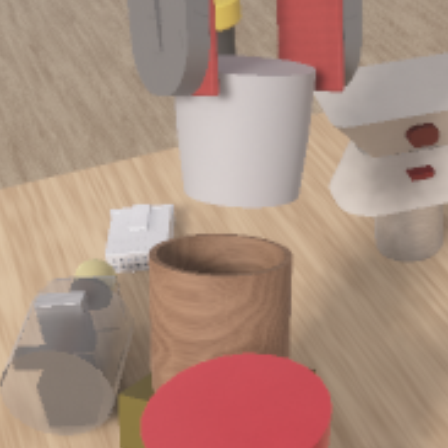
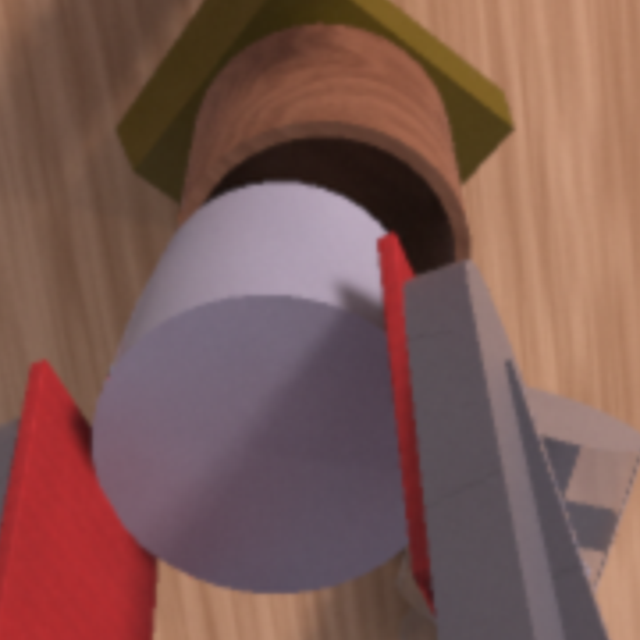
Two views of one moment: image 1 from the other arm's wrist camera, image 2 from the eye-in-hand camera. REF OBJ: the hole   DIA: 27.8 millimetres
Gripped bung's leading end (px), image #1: (242, 192)
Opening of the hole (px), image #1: (221, 253)
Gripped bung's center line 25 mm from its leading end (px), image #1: (245, 71)
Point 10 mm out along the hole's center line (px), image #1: (221, 209)
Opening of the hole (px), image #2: (321, 262)
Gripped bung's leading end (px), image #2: (281, 300)
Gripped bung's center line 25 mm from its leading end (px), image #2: (270, 444)
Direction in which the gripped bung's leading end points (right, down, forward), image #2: [0.05, -0.55, 0.84]
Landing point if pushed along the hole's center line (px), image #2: (284, 235)
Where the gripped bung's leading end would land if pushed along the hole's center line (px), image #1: (241, 257)
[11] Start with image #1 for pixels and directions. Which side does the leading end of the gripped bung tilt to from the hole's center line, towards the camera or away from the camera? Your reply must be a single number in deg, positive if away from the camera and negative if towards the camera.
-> 0
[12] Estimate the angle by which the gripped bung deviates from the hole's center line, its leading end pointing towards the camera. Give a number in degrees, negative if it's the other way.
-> 0
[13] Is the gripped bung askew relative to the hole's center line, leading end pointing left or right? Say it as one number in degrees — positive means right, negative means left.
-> -1
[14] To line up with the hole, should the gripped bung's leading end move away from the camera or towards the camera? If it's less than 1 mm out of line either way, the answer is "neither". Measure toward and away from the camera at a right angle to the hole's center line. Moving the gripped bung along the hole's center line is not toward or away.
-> Away
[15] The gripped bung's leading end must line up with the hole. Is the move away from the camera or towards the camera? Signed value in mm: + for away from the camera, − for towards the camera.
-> 2
